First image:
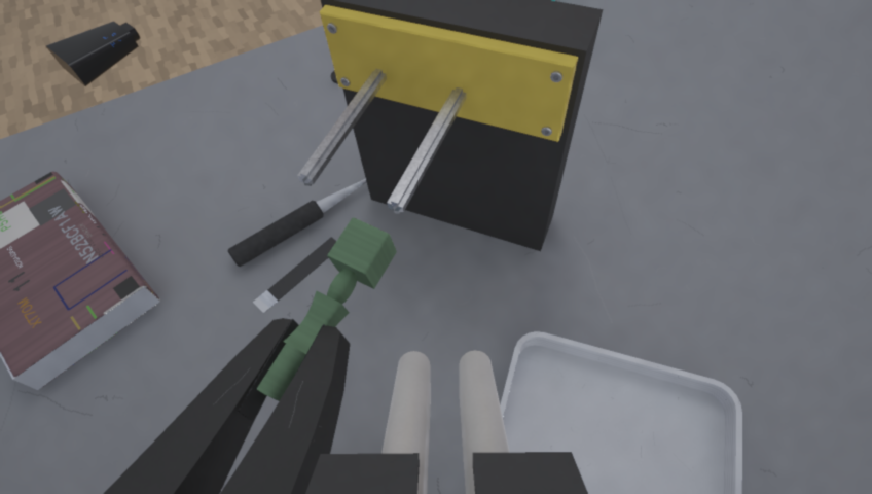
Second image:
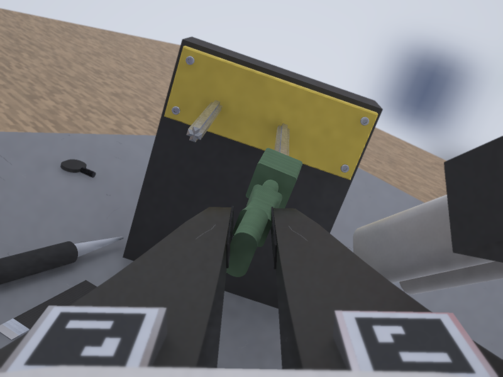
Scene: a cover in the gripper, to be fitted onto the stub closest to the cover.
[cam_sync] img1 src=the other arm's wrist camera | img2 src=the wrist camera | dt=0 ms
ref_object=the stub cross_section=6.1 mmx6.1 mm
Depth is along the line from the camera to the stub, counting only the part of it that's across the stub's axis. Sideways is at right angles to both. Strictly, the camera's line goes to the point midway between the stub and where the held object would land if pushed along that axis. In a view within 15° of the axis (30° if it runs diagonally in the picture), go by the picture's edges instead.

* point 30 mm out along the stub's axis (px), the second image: (278, 189)
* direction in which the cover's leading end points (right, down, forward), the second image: [0.23, -0.42, 0.88]
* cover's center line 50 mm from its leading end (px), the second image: (248, 236)
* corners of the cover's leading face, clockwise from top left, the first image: (351, 216), (390, 233), (397, 252), (362, 235)
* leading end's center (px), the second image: (278, 170)
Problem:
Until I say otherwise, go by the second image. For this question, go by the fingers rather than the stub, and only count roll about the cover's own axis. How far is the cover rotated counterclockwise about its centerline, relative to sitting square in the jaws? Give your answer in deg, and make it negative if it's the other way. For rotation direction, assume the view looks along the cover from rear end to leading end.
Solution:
-17.8
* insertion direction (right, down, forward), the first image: [0.38, -0.78, 0.49]
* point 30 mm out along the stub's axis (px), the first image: (354, 279)
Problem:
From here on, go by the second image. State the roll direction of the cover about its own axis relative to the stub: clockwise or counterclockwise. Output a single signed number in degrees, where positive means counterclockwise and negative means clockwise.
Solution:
-1.2
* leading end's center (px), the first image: (375, 234)
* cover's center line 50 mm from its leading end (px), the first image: (292, 366)
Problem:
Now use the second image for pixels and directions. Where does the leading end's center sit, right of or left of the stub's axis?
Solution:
left
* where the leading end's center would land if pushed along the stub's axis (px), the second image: (279, 161)
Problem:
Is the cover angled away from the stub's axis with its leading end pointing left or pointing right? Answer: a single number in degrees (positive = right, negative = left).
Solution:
+8.5
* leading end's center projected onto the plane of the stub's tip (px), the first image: (390, 207)
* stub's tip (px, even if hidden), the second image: (280, 164)
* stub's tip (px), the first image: (393, 210)
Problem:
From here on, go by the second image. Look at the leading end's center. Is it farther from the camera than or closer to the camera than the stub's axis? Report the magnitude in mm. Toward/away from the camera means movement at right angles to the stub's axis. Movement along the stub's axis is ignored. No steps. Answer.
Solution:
closer, 1.3 mm
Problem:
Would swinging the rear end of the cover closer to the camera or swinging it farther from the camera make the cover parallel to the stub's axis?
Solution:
closer
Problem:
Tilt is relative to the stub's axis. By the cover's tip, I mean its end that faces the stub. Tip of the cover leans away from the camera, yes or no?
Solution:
No
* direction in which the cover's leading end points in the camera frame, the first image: [0.47, -0.82, 0.33]
